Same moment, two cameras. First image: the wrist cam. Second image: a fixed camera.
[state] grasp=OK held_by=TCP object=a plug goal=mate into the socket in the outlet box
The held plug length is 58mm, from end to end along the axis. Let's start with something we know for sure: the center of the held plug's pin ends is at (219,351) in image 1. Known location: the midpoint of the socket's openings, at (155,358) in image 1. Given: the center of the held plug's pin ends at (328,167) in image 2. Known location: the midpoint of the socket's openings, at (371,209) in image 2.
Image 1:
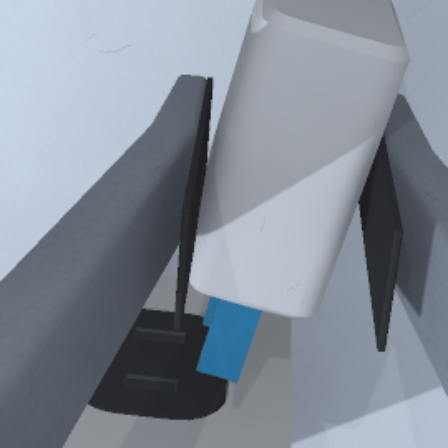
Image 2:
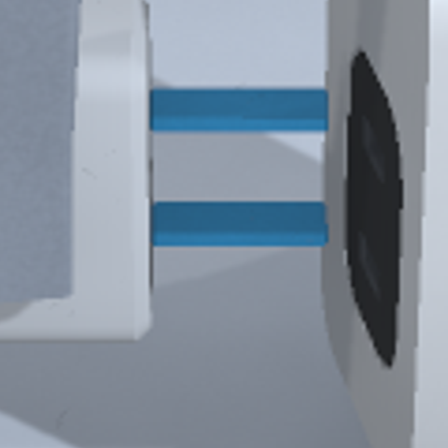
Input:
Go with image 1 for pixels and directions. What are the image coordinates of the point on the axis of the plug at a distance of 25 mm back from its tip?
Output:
(265,210)

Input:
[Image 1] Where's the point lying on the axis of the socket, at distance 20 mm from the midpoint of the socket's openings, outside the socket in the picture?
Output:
(162,244)

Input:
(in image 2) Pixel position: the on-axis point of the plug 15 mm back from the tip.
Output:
(173,167)

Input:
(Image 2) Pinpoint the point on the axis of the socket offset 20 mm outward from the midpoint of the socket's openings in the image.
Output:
(165,226)

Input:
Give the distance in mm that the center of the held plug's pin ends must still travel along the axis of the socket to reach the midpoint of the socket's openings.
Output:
2.1 mm

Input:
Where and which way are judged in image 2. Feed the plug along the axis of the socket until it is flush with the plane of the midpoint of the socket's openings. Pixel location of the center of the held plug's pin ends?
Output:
(349,166)

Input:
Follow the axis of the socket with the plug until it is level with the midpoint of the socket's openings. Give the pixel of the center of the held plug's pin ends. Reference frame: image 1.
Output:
(218,363)

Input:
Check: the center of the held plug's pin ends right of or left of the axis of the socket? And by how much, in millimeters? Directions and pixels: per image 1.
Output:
9.7 mm right

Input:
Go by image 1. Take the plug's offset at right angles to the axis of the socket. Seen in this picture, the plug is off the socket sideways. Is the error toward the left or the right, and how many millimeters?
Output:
Toward the right, 9.7 mm

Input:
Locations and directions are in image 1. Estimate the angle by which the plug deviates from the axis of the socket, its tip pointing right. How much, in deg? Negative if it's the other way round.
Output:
-11

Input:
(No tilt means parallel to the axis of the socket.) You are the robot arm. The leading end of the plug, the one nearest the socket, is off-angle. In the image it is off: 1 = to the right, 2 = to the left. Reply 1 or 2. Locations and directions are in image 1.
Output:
2

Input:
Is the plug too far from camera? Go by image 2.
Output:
Yes

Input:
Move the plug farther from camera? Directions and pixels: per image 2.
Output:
No
